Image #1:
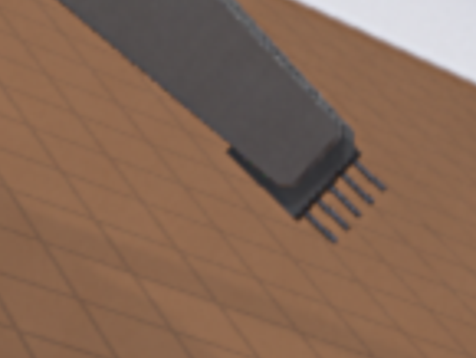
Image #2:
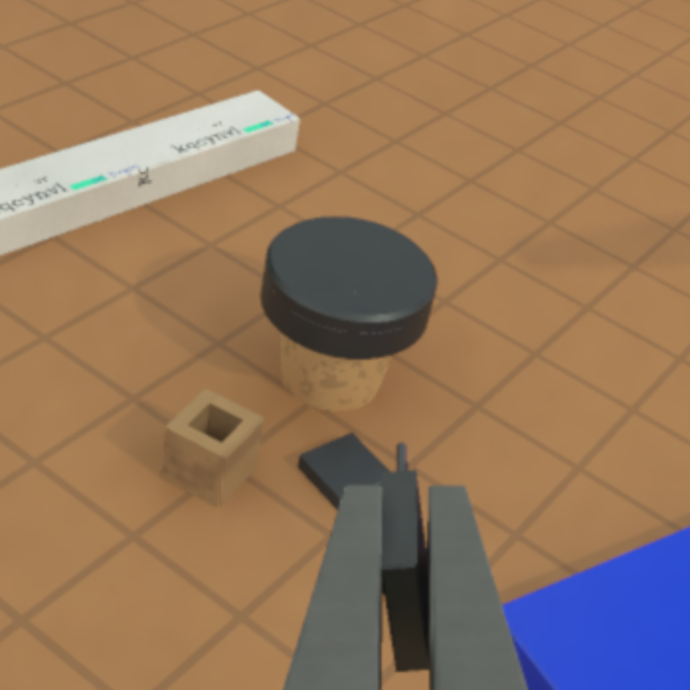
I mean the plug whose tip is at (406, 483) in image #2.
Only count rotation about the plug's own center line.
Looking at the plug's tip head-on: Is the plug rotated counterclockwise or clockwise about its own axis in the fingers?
clockwise
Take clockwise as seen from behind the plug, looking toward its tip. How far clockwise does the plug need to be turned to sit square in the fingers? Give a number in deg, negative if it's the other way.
6
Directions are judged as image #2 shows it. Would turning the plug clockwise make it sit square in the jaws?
yes
